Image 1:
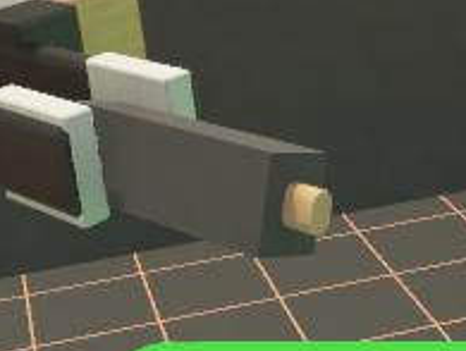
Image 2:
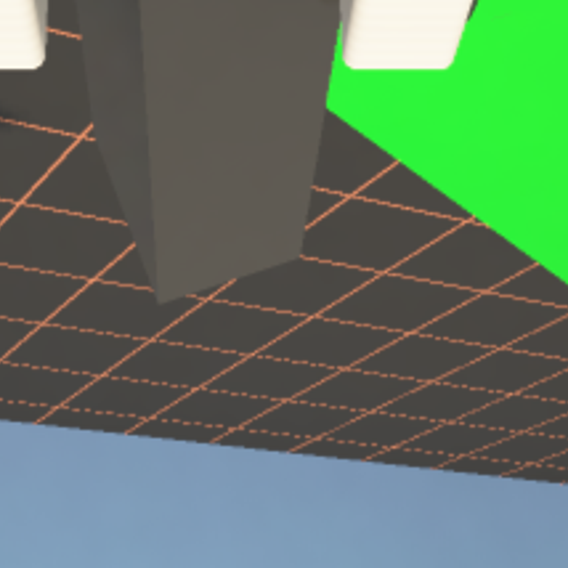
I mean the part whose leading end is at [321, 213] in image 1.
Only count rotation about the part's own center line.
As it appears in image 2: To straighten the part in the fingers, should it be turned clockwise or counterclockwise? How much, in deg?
clockwise, 20°
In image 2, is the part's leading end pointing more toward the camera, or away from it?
away
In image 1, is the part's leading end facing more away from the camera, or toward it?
toward
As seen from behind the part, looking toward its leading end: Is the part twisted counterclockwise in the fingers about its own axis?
yes
